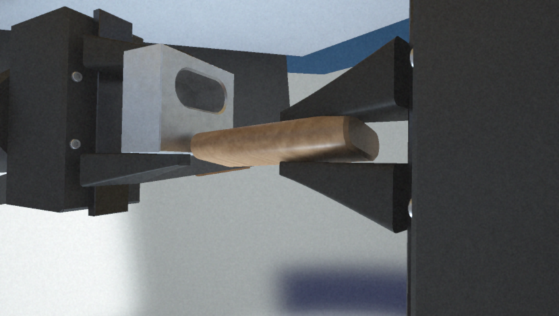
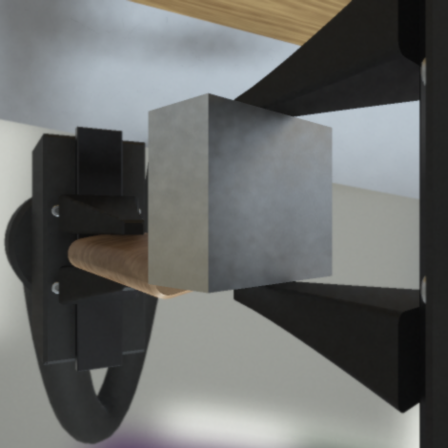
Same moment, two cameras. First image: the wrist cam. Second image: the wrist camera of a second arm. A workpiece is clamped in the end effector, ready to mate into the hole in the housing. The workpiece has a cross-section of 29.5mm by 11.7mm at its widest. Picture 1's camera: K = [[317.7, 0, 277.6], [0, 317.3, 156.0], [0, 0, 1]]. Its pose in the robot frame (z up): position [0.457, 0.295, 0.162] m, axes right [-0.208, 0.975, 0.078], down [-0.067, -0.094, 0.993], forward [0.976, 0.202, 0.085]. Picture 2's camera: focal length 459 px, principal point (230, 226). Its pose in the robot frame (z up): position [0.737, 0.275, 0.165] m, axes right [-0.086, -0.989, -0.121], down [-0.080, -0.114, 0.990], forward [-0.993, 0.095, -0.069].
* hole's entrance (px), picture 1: (204, 92)
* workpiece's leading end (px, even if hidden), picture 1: (214, 150)
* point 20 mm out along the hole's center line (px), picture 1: (240, 88)
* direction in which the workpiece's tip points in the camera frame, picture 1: [-0.81, 0.05, 0.59]
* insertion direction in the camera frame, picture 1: [-0.88, -0.01, 0.47]
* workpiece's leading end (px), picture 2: (197, 270)
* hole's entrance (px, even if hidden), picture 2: (215, 176)
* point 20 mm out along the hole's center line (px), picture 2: (172, 181)
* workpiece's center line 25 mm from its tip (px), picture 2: (156, 260)
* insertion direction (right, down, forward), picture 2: [0.71, 0.00, -0.71]
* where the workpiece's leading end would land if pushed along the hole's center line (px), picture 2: (206, 271)
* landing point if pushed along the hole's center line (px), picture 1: (208, 150)
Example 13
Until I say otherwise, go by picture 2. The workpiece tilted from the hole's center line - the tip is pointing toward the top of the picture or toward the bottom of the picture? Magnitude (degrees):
down, 2.8°
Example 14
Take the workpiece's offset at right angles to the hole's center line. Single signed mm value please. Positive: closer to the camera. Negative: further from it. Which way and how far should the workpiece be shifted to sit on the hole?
-4
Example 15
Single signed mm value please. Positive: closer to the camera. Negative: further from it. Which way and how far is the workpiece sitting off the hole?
4
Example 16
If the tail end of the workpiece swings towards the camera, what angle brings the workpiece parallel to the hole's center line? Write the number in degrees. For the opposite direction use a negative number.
8.6
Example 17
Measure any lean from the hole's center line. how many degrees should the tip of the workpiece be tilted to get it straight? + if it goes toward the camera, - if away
-8.6°
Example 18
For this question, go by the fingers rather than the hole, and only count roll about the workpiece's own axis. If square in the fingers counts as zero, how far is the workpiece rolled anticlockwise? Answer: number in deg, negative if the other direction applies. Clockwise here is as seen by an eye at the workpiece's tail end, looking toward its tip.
-10.7
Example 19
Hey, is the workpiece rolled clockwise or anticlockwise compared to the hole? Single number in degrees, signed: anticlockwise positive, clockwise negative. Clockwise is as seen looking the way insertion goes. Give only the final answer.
-10.9
